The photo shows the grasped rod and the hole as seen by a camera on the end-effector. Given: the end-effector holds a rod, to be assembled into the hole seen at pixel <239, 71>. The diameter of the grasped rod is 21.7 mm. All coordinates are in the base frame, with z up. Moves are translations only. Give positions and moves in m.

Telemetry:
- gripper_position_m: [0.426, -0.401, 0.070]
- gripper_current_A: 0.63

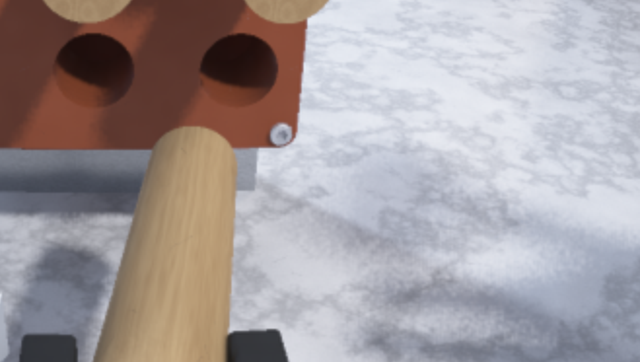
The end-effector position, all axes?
[0.426, -0.401, 0.070]
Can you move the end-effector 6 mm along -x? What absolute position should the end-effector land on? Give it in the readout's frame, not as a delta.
[0.420, -0.401, 0.070]
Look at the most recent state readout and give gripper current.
0.63 A
